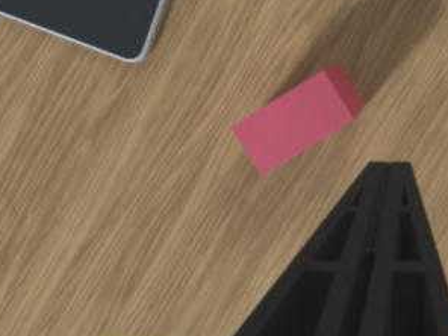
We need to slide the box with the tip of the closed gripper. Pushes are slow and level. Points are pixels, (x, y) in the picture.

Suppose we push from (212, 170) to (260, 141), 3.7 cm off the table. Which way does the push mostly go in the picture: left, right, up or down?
right

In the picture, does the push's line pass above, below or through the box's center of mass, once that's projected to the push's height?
Through it

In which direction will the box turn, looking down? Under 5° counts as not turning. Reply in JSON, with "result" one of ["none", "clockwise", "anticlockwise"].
{"result": "none"}
